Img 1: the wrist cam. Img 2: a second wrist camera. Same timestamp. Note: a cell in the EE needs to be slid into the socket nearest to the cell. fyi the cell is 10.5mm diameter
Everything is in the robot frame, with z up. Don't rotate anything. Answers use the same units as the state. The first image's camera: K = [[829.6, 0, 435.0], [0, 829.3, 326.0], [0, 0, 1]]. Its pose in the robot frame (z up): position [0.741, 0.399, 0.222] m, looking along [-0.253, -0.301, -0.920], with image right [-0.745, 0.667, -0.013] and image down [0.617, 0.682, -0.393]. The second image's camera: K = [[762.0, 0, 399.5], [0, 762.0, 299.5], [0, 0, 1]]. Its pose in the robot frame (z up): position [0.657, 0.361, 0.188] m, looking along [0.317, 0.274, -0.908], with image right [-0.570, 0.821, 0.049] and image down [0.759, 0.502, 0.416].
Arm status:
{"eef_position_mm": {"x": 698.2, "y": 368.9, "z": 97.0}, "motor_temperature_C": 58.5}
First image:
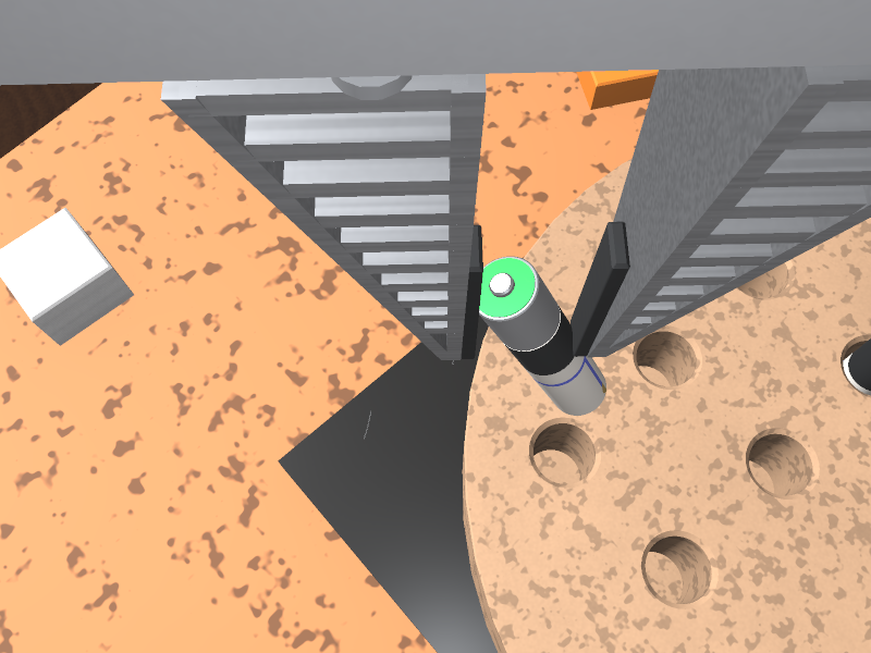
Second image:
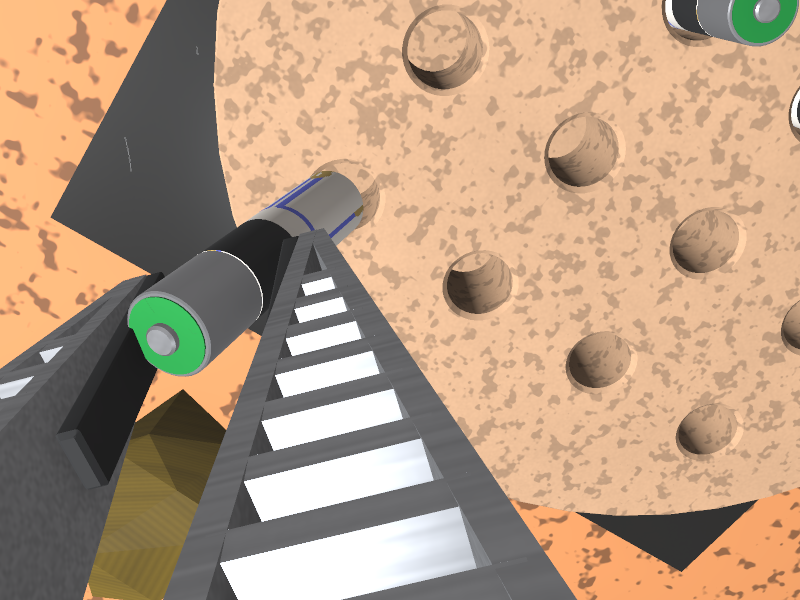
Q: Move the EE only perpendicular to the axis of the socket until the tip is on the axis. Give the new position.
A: {"x": 702.6, "y": 373.5, "z": 97.0}
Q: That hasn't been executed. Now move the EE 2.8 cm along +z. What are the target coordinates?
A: {"x": 698.2, "y": 368.9, "z": 125.0}
